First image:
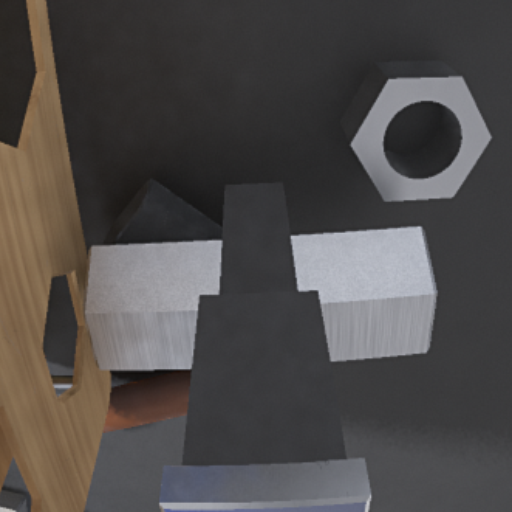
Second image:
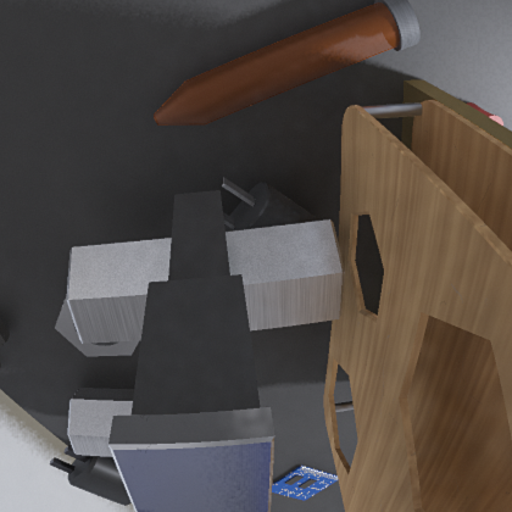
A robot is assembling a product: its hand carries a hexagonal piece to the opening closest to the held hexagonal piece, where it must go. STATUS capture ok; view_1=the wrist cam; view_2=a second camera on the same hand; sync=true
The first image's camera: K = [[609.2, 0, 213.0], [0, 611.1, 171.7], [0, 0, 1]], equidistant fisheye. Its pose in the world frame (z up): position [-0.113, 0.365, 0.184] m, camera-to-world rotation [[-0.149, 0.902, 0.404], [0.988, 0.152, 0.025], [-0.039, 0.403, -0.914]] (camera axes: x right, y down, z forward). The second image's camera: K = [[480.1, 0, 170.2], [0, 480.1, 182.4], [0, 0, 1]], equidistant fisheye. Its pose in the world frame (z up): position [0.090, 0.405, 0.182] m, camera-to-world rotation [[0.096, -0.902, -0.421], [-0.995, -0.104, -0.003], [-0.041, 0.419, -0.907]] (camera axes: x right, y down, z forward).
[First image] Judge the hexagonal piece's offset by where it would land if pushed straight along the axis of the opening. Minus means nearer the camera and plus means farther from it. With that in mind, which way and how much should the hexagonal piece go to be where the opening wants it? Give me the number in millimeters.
-3.4 mm
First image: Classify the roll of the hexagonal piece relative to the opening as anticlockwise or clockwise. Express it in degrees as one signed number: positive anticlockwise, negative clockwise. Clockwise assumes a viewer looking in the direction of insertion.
0
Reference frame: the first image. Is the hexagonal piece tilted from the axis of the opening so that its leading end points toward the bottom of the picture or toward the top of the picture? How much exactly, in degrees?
1° down
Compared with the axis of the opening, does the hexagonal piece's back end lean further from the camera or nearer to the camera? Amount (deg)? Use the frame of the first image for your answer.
1° nearer
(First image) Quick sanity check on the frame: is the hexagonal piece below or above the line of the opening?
Above
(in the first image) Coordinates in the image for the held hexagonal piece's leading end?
(100, 304)
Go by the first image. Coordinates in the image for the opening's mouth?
(67, 335)
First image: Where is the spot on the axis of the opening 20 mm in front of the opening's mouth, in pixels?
(133, 335)
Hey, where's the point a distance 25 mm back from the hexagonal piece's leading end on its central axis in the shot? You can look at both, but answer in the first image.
(184, 302)
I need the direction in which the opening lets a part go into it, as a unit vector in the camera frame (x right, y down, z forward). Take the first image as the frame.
[-1.00, 0.05, 0.06]
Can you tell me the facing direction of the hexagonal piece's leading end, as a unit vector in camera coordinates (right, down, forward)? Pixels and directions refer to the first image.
[-1.00, 0.06, 0.07]
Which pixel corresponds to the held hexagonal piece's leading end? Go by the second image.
(331, 267)
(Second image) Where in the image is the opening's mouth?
(363, 265)
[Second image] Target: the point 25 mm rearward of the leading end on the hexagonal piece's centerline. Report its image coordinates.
(264, 275)
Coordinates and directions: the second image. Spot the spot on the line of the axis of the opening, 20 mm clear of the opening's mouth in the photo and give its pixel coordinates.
(308, 272)
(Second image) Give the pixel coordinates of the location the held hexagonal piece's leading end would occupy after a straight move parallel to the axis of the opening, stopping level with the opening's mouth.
(356, 264)
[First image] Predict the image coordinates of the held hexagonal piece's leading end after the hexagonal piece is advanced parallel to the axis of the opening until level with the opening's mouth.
(70, 304)
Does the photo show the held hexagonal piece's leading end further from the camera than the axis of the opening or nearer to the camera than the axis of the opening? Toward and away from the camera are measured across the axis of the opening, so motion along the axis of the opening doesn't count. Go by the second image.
Further
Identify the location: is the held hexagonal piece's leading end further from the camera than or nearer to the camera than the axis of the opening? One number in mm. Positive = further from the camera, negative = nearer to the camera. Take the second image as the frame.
9.6
